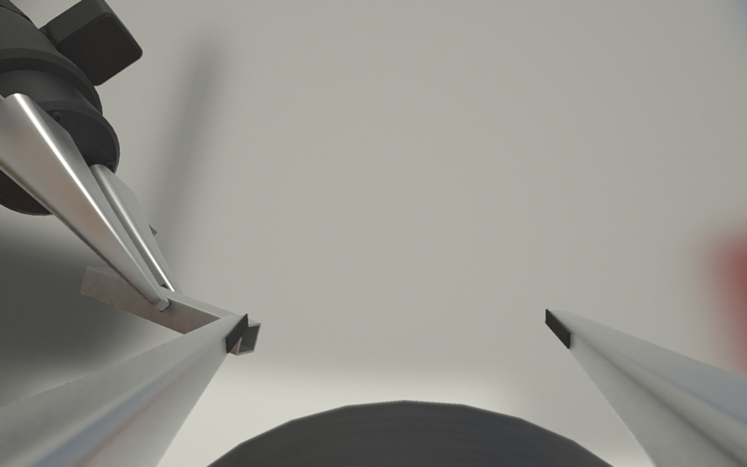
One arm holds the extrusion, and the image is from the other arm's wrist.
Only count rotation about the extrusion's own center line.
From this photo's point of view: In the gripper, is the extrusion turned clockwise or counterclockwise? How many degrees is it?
25° counterclockwise

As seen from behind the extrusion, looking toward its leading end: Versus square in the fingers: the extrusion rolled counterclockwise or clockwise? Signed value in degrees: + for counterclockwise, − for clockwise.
-25

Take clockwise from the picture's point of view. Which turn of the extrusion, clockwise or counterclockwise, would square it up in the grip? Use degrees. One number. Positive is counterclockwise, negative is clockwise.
-25

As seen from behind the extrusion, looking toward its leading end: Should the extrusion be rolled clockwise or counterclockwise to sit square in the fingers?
counterclockwise
